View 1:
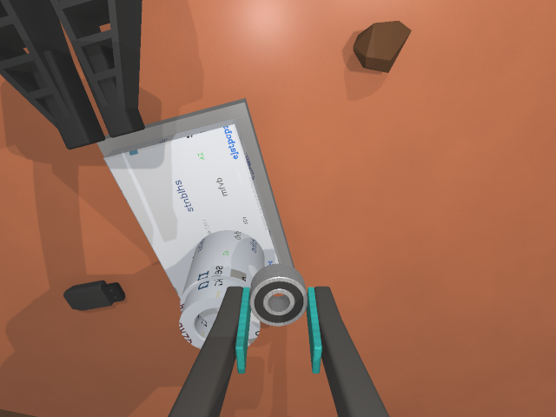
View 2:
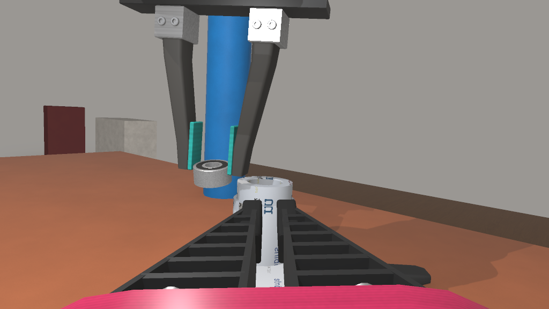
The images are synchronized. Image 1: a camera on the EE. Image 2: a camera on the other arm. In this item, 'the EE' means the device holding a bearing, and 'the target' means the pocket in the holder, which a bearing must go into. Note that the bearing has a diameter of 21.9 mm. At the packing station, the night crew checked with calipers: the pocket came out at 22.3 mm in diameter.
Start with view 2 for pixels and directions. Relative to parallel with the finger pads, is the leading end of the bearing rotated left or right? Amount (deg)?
right, 3°
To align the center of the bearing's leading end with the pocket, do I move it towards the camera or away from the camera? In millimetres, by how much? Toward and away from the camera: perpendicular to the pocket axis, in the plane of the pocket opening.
away, 15 mm
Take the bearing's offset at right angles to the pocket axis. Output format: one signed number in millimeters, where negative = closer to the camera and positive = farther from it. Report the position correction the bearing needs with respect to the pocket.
15
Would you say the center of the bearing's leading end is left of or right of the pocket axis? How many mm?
left, 32 mm
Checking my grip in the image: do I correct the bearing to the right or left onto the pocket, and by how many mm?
Right, 32 mm
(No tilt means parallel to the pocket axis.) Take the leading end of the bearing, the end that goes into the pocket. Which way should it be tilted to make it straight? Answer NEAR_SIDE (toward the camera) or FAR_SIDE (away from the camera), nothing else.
NEAR_SIDE
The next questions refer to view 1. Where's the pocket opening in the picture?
[220, 327]
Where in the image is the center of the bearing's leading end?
[277, 287]
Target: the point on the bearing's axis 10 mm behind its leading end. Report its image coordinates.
[279, 302]
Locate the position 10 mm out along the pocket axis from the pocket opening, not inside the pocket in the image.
[217, 346]
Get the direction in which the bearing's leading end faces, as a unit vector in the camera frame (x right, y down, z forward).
[-0.05, -0.34, 0.94]
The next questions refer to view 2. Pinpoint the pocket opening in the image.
[265, 181]
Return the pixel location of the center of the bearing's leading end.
[213, 181]
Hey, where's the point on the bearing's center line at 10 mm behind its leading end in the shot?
[212, 164]
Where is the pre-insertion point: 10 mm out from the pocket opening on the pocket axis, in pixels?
[265, 165]
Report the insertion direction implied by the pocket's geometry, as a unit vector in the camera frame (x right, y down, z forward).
[-0.05, 0.99, 0.11]
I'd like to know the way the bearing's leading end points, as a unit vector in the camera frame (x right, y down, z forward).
[0.01, 0.96, 0.27]
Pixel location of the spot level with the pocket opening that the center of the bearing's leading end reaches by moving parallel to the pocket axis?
[213, 184]
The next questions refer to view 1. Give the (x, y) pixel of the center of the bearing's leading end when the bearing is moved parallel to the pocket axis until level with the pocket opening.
[277, 284]
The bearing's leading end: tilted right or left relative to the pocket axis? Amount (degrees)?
0°
